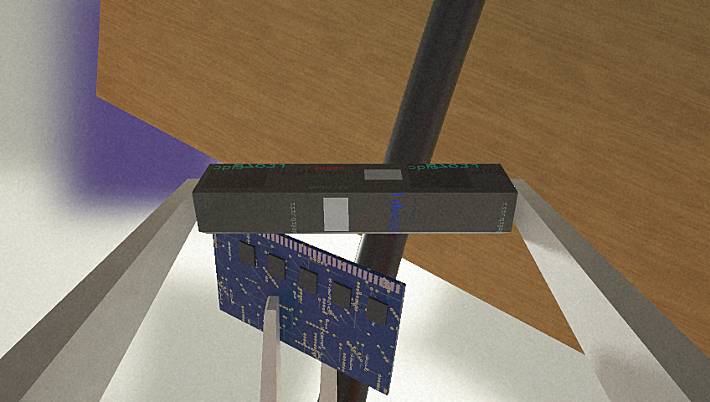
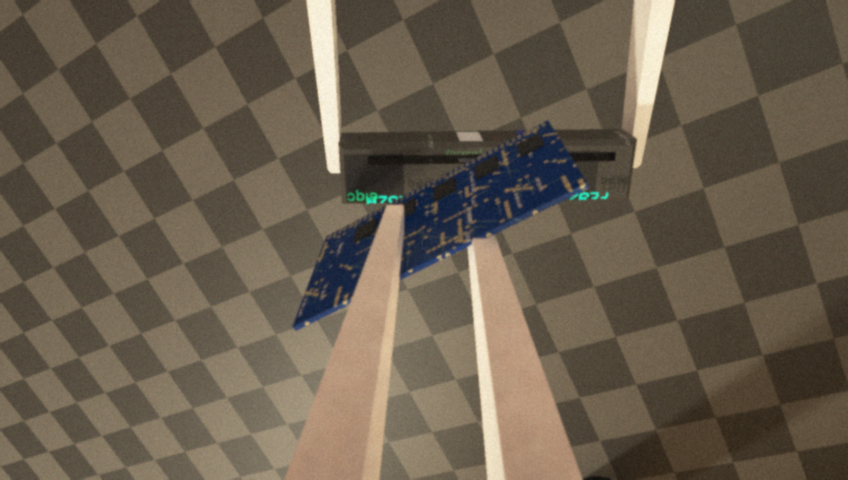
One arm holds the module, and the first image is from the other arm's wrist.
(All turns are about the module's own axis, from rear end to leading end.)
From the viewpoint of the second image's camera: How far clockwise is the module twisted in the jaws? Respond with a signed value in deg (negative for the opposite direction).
-30

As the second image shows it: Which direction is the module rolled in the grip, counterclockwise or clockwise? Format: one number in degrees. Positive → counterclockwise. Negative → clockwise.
30

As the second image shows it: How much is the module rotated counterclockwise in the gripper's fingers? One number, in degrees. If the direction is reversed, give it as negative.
30

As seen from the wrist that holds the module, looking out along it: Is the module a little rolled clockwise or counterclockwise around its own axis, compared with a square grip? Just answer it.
counterclockwise
